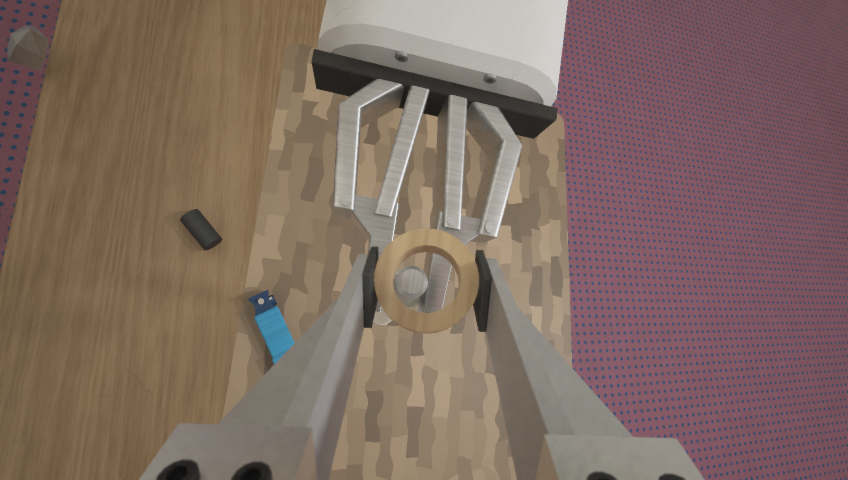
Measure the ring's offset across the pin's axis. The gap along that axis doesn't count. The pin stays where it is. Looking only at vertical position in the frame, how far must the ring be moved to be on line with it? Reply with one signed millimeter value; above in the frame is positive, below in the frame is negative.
+4 mm
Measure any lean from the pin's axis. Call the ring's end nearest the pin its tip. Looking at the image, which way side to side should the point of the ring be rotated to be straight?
Left
